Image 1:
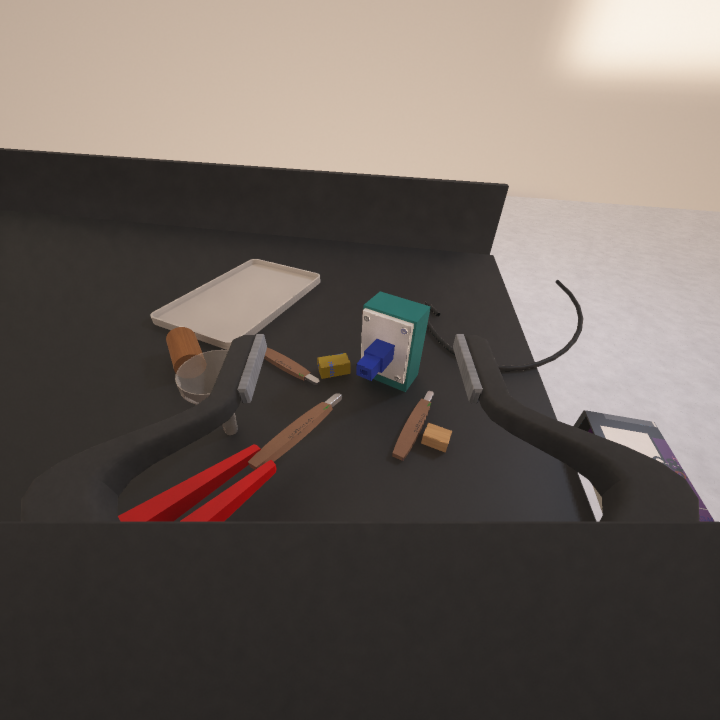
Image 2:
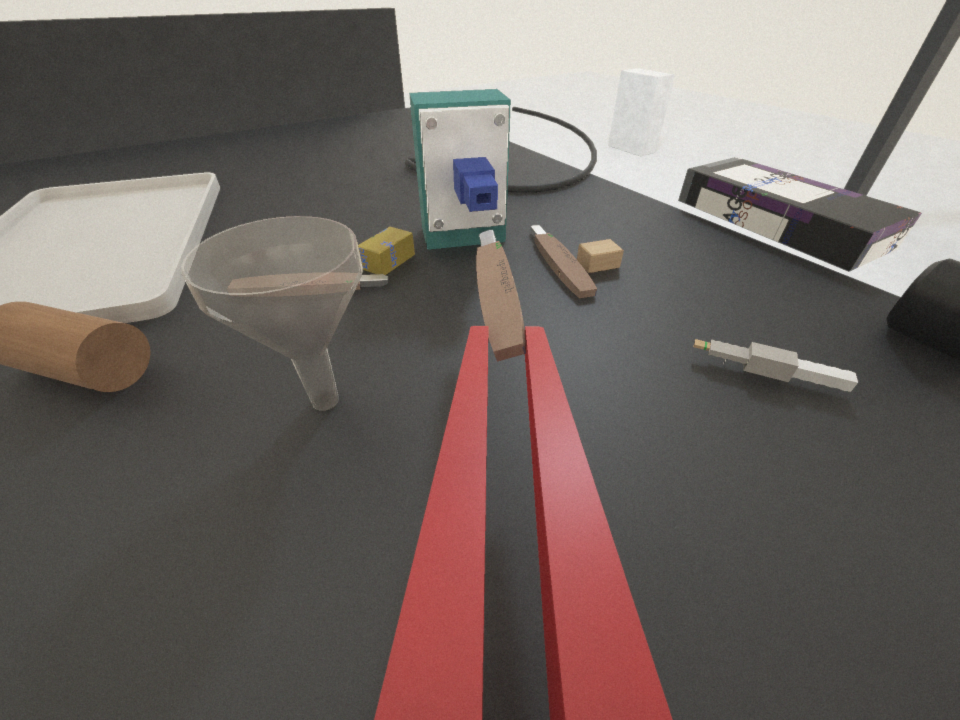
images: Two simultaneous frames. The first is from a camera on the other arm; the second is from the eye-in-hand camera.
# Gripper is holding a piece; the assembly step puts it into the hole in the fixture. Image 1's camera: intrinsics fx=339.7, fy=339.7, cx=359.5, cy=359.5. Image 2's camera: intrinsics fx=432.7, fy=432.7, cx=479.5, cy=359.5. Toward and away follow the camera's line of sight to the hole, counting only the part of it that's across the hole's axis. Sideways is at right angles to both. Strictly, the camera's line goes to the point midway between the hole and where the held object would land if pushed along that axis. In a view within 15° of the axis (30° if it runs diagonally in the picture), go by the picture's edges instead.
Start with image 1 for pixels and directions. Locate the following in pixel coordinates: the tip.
(340, 395)
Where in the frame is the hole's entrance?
(363, 372)
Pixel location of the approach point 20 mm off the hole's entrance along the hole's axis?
(351, 386)
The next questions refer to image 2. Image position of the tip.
(486, 233)
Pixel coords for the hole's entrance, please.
(483, 198)
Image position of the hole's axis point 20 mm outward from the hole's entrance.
(492, 214)
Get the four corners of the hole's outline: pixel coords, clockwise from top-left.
(476, 194), (490, 193), (490, 203), (477, 204)
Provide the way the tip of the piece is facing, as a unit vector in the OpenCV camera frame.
[-0.07, -0.65, 0.75]
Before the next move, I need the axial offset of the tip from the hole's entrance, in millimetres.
28.9
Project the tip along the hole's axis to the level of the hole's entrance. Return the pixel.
(474, 209)
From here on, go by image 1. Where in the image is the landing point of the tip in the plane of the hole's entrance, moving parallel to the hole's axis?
(358, 374)
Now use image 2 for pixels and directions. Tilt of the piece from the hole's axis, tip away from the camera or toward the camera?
Away
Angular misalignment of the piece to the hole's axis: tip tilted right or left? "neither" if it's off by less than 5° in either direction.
Right
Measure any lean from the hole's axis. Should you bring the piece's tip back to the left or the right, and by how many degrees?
The left, 6°
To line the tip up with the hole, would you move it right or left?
Right
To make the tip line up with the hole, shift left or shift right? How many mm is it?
6.4 mm right
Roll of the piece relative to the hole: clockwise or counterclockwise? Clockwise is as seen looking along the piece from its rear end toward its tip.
Counterclockwise
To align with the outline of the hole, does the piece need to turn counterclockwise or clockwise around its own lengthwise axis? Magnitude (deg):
17° clockwise
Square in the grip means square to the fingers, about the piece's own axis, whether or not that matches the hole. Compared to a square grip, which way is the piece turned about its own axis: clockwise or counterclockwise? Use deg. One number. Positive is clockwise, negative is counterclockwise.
-17
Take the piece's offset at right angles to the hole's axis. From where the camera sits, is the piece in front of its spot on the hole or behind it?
behind
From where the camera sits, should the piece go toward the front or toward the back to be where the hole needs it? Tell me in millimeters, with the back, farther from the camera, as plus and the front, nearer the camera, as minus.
-2.4 mm
